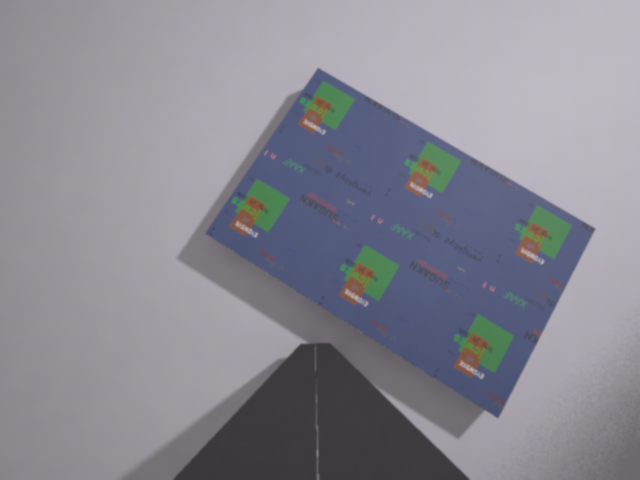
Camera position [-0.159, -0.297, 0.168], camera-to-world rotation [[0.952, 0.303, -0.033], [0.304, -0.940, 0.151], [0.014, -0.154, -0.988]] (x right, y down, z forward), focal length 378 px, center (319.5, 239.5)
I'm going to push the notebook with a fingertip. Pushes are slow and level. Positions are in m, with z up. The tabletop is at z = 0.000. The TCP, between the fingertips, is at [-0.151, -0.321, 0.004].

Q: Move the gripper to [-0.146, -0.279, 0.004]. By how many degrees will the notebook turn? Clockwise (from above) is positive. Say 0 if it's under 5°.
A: 7

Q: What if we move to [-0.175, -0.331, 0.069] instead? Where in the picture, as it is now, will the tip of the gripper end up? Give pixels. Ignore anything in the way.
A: [211, 412]

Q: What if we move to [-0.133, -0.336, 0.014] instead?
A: [346, 418]
